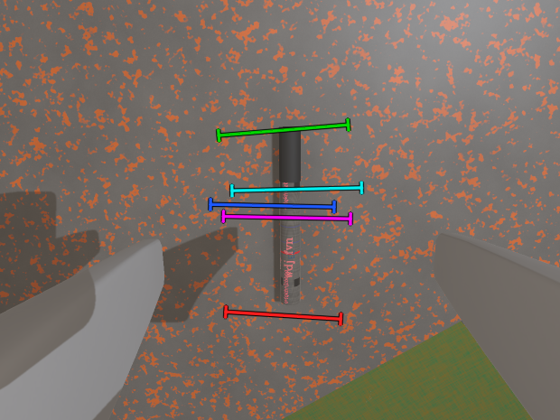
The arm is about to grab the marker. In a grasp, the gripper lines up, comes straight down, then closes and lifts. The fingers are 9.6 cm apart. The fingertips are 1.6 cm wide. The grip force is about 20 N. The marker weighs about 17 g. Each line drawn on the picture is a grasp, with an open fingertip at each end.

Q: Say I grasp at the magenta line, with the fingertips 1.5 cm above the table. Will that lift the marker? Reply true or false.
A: false
